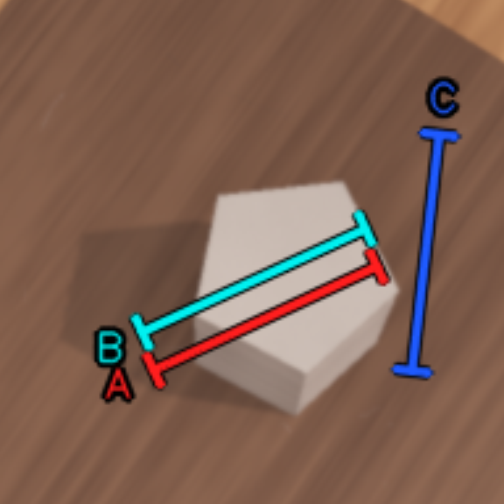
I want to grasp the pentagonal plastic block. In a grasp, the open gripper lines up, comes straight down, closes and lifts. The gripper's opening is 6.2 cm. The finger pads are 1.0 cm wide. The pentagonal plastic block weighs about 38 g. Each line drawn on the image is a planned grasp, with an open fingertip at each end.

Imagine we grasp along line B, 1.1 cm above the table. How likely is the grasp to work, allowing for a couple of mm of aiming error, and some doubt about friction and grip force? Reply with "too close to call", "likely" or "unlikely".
likely
